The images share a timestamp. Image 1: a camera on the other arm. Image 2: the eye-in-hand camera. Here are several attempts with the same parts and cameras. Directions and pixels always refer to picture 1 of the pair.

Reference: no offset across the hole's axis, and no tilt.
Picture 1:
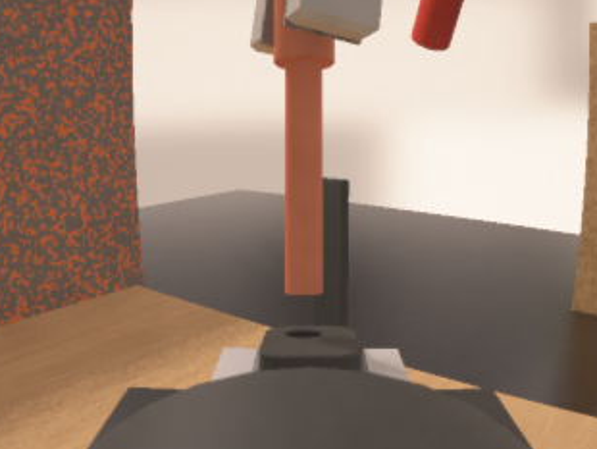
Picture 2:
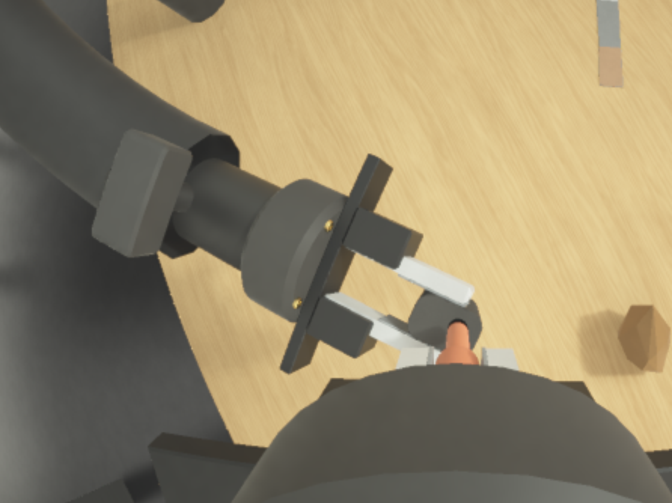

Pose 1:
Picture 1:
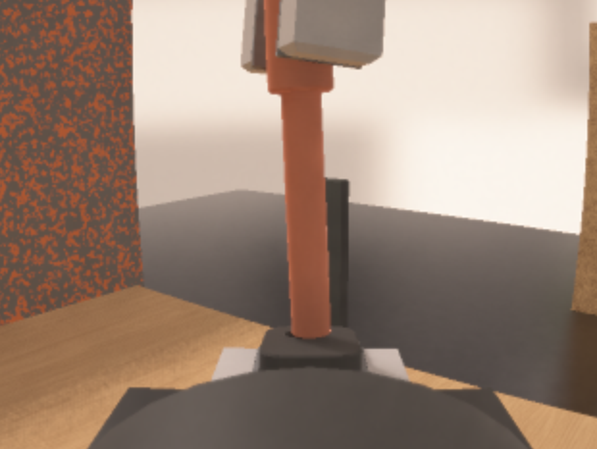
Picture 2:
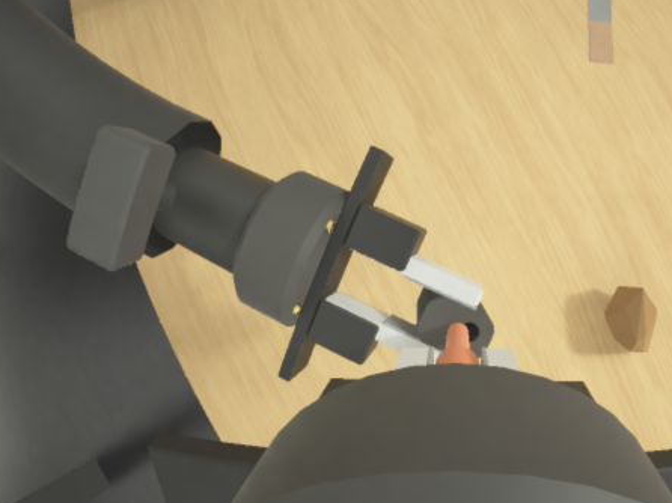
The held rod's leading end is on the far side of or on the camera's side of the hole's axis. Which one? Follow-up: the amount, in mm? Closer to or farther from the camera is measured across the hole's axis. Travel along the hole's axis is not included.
camera's side, 4 mm

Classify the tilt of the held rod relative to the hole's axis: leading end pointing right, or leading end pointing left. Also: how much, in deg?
right, 3 deg
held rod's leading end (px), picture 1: (311, 331)
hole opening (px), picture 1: (303, 334)
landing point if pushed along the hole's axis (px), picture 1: (311, 338)

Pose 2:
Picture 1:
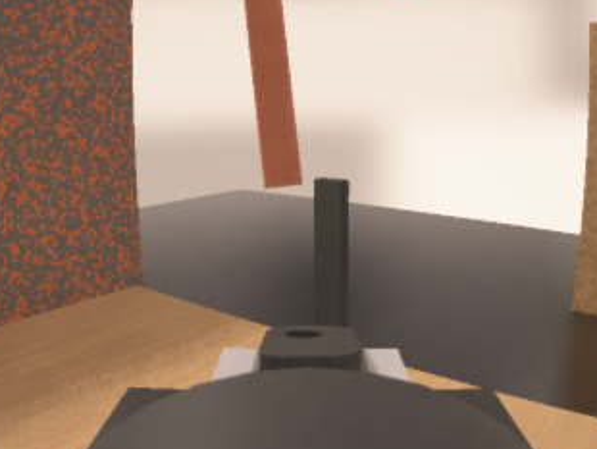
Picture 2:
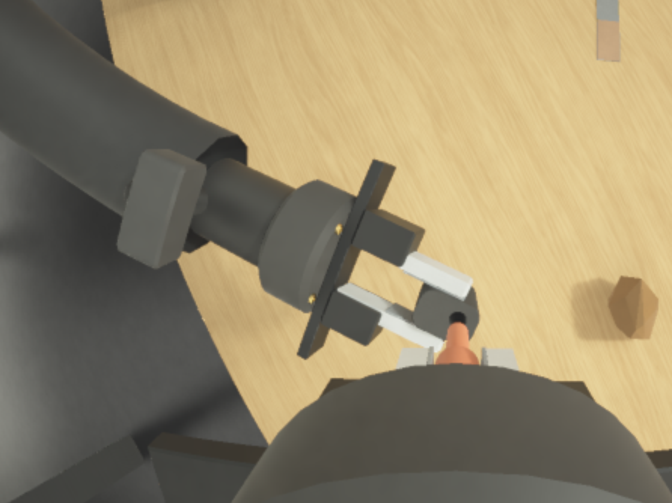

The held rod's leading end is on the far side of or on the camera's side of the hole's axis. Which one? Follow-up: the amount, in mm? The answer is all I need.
camera's side, 2 mm

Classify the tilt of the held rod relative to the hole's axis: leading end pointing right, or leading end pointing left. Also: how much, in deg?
right, 7 deg
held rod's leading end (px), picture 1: (283, 186)
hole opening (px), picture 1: (303, 334)
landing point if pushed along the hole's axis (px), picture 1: (283, 335)

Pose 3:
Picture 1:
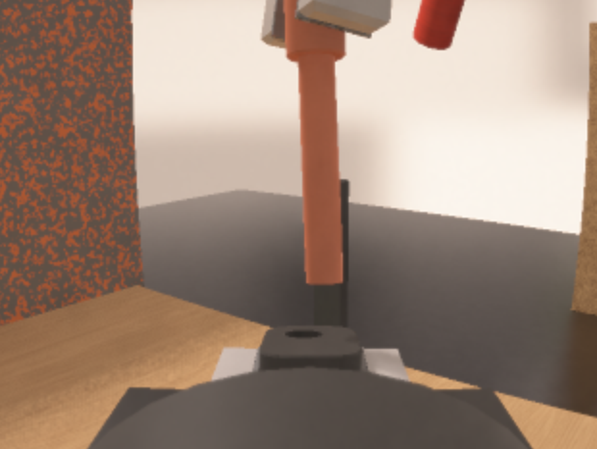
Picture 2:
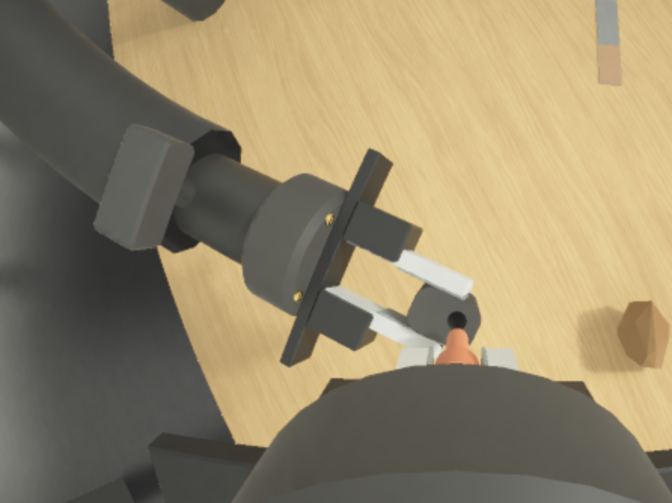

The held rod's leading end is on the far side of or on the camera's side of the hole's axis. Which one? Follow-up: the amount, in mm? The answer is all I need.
far side, 2 mm

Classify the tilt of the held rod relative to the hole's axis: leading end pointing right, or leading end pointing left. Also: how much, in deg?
right, 2 deg
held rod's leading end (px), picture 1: (324, 281)
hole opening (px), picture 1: (303, 334)
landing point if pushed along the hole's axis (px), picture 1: (324, 331)
